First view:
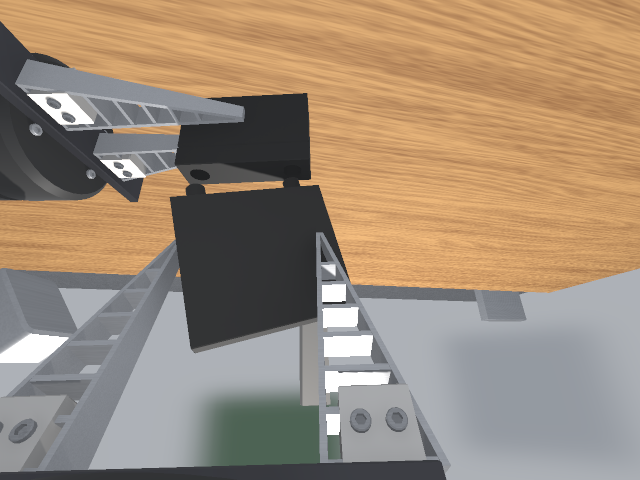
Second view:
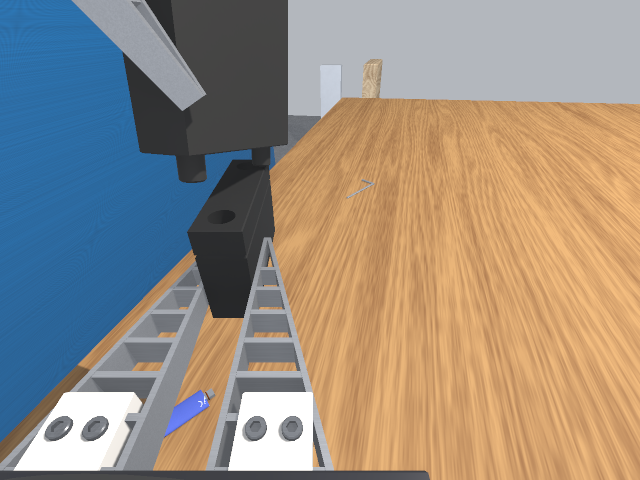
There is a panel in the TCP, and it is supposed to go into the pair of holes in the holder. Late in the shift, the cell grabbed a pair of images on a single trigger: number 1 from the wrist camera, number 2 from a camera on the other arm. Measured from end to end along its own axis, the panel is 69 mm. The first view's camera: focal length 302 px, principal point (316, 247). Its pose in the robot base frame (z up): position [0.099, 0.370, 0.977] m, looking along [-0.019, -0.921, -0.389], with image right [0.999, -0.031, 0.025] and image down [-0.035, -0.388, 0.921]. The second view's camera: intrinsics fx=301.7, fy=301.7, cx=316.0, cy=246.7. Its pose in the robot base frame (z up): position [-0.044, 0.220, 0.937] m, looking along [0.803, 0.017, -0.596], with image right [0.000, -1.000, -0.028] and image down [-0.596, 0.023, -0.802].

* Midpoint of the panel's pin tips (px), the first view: (245, 184)
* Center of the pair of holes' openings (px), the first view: (246, 172)
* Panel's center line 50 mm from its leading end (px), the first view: (269, 285)
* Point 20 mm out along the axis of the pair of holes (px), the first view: (243, 210)
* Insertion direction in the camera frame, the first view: [-0.03, -0.93, 0.36]
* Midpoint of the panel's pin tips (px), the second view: (233, 171)
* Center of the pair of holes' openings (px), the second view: (236, 187)
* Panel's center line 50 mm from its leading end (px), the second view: (222, 7)
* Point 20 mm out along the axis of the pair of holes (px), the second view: (226, 134)
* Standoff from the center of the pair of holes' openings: 0.63 cm
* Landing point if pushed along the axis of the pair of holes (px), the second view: (236, 187)
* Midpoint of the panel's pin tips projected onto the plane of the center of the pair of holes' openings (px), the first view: (246, 172)
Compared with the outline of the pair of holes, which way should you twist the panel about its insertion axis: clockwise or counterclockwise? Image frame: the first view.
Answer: Twist it counterclockwise.
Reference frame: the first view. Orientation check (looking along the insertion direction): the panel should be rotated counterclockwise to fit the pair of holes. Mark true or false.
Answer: True
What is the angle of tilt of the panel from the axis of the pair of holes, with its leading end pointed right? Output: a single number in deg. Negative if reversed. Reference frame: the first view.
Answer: -14
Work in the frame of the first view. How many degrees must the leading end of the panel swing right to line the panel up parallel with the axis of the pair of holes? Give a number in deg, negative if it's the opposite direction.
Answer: 14
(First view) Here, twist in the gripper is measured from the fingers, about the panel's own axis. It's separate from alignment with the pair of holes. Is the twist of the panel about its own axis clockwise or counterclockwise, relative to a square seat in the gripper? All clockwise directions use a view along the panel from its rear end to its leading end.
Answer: Clockwise
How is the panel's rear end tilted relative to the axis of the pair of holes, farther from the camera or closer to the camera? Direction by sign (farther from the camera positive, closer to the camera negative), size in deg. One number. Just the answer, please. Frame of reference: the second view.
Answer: 13
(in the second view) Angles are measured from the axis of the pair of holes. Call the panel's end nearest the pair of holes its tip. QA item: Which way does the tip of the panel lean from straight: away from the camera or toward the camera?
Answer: The tip leans 13° toward the camera.
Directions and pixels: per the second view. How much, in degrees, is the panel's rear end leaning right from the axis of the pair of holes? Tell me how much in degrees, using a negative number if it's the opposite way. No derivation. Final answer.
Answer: 6
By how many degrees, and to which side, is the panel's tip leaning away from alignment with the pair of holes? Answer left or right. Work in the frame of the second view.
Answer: 6 degrees, left
